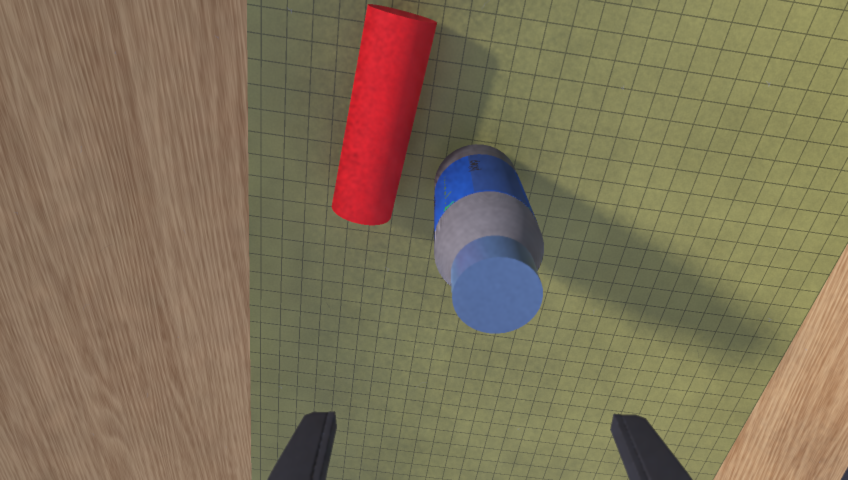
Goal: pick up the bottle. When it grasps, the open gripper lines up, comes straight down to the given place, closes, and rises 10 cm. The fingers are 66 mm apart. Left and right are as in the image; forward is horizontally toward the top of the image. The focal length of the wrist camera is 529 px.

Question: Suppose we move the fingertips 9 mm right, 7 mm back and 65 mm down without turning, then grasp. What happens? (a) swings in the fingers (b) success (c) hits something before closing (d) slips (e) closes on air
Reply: d

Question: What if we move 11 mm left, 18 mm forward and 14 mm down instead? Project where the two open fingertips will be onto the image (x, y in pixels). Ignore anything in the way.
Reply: (298, 322) and (562, 323)

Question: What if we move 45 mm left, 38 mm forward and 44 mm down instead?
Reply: (194, 199) and (425, 200)
